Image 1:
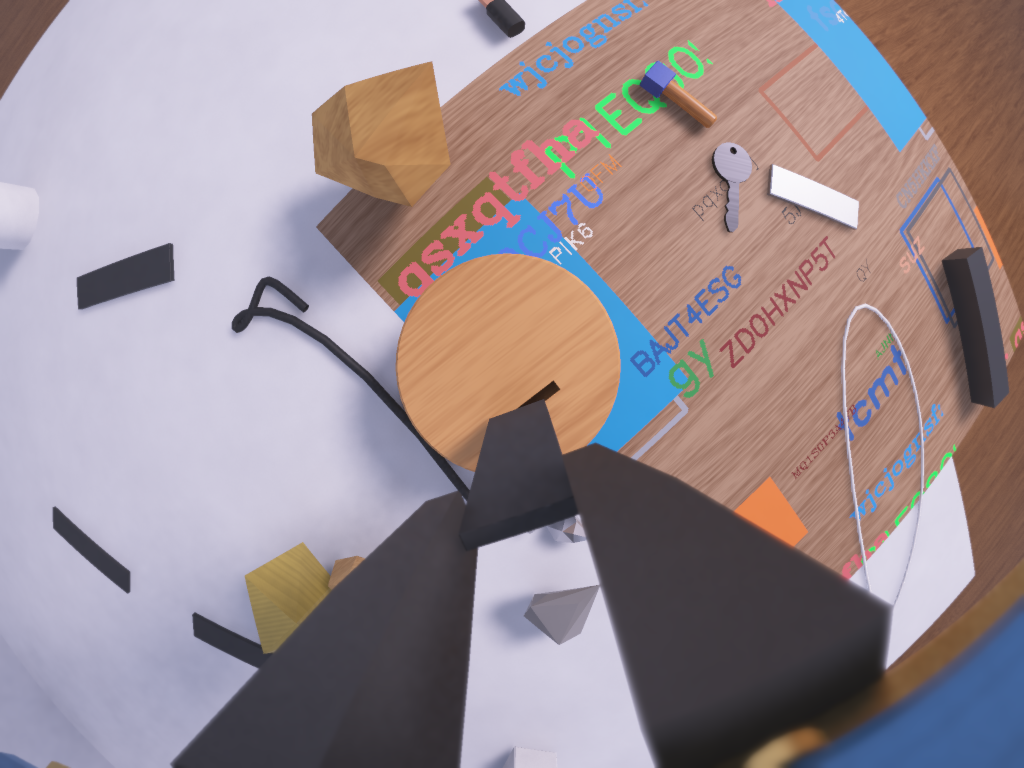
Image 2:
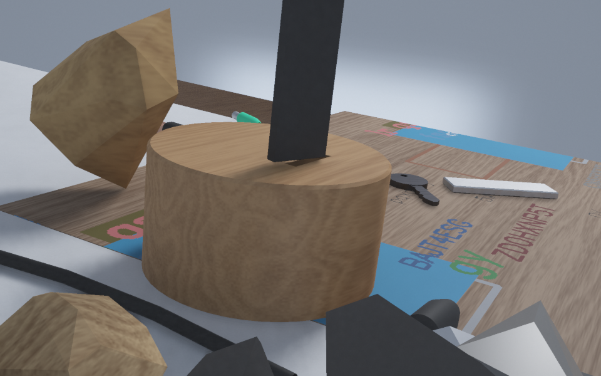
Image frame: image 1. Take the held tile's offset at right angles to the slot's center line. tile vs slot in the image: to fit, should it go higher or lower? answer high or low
high
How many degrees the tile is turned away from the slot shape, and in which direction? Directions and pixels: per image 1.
18° clockwise
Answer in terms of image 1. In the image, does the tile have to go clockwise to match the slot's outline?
No.
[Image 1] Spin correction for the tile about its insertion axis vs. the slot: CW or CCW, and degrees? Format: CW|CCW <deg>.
CCW 18
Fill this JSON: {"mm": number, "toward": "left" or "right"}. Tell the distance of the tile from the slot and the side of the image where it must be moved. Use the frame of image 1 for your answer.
{"mm": 5.5, "toward": "right"}
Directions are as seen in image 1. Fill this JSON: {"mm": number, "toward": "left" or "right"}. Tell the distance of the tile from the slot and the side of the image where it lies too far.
{"mm": 5.5, "toward": "left"}
